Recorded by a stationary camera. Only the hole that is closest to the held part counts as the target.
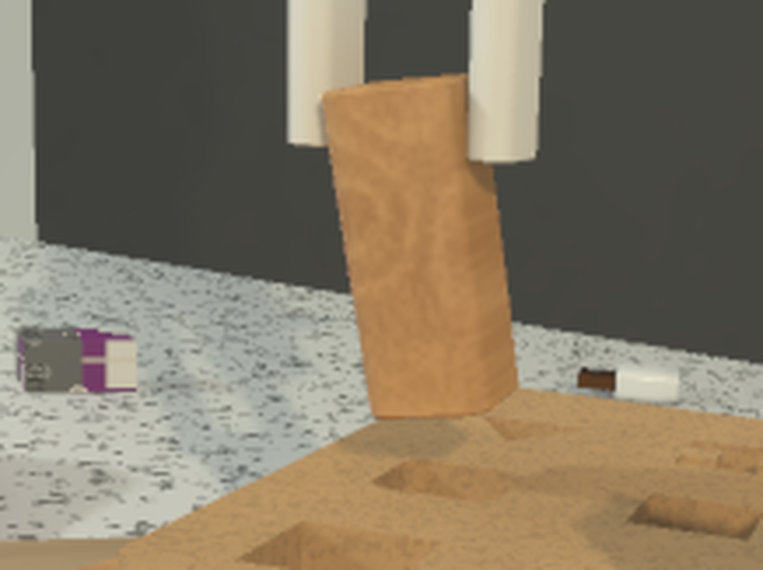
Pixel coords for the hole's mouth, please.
(449, 479)
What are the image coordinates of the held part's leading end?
(446, 402)
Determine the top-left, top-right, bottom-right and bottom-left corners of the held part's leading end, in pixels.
(368, 419), (413, 389), (521, 385), (482, 416)
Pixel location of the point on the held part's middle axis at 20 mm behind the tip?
(427, 261)
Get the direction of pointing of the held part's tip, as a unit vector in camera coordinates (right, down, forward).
[0.10, 0.93, 0.34]
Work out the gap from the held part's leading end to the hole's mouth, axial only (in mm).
11
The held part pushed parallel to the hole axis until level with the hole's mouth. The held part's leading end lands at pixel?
(442, 478)
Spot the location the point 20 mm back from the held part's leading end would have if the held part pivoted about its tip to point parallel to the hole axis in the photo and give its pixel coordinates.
(454, 260)
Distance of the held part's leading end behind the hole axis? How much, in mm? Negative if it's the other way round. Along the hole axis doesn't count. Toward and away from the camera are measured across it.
0
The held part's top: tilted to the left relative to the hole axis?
yes
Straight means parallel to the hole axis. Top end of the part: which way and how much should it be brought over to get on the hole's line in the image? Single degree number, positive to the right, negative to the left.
10.8°
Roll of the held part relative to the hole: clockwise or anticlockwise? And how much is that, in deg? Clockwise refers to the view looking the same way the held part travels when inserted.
1.6° clockwise
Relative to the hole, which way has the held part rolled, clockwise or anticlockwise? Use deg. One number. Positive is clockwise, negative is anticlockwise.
1.6
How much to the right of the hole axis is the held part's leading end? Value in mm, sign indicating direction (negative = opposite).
-1
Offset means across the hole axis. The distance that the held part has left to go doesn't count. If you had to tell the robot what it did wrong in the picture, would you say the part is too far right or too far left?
I'd say it's too far left.
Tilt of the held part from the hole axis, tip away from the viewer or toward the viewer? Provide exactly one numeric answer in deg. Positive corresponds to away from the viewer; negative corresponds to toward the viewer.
1.7
